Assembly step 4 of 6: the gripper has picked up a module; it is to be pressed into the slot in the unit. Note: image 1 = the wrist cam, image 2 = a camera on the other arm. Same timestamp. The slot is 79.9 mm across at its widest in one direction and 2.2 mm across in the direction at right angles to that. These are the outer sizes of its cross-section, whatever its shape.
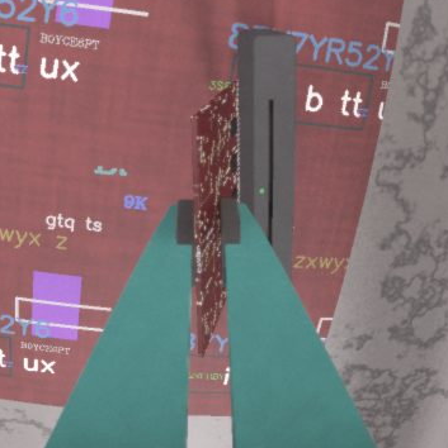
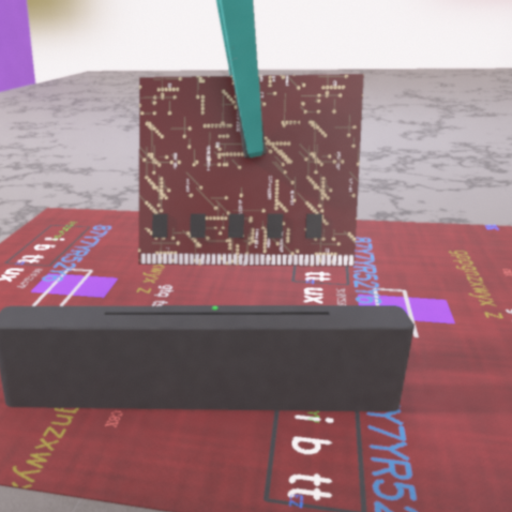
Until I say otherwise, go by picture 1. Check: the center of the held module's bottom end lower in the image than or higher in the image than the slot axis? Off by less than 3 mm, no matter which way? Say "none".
higher
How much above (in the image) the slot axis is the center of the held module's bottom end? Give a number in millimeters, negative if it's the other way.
+11
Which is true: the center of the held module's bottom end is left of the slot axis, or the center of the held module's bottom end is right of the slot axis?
left
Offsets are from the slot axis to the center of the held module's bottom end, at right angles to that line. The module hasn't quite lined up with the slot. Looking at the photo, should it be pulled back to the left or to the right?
It should be pulled back to the right.
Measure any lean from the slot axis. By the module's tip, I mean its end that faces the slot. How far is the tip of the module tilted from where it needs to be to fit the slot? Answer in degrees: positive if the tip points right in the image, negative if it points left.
+21°
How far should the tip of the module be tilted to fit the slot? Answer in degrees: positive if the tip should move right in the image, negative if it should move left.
-21°
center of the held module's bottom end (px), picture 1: [237, 177]
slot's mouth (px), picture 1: [270, 189]
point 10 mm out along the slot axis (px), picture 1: [276, 198]
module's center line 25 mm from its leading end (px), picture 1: [225, 199]
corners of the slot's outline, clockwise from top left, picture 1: [268, 102], [273, 102], [271, 267], [266, 268]
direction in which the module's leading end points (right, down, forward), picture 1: [0.23, -0.16, 0.96]
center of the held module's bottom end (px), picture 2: [244, 265]
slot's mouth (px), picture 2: [215, 313]
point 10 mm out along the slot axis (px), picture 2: [215, 287]
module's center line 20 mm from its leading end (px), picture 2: [246, 210]
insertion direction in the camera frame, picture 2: [0.04, 0.88, 0.47]
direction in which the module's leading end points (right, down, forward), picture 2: [-0.01, 0.99, 0.13]
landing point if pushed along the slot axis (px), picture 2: [243, 293]
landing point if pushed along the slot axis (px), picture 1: [232, 168]
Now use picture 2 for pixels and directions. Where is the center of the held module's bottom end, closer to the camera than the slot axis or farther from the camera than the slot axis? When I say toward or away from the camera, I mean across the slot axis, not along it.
farther
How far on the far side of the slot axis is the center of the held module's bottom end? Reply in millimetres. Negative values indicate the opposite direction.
+17
